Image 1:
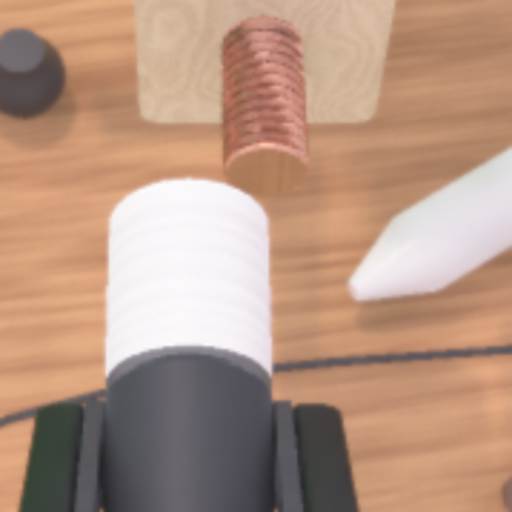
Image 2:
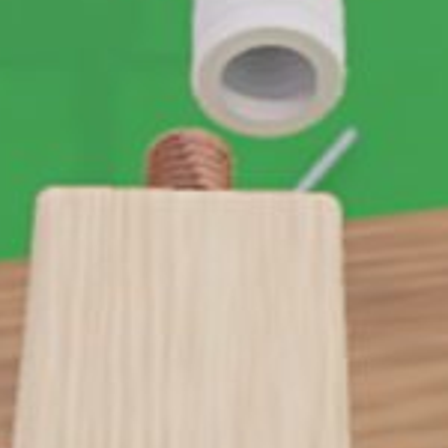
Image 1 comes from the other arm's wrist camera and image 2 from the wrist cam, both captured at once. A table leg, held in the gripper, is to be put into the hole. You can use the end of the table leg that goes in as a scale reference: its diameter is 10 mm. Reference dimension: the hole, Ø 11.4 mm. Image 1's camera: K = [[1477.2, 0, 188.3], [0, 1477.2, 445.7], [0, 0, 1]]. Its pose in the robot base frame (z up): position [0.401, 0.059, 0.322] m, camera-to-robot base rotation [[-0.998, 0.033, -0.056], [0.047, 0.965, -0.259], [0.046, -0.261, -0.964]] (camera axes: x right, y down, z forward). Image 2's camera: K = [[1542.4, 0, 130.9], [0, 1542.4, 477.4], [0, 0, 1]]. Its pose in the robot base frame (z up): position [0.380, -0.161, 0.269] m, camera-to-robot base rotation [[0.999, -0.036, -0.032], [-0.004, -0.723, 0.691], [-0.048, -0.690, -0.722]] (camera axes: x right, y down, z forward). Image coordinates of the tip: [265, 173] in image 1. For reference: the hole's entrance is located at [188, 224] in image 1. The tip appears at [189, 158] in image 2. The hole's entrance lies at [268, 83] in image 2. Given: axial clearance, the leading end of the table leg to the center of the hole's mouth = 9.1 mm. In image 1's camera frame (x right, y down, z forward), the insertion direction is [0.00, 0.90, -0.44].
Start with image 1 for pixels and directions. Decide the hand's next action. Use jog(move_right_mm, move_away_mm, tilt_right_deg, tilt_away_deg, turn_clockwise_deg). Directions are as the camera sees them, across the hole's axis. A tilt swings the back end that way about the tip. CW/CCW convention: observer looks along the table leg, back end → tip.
jog(-8.7, -3.3, 0, 0, 0)
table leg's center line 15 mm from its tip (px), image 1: [262, 69]
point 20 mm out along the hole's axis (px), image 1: [188, 80]
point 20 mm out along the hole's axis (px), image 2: [269, 213]
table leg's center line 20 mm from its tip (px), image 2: [185, 295]
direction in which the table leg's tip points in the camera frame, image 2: [0.04, -0.84, 0.54]
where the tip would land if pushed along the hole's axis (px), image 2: [191, 101]
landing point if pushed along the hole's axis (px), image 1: [267, 240]
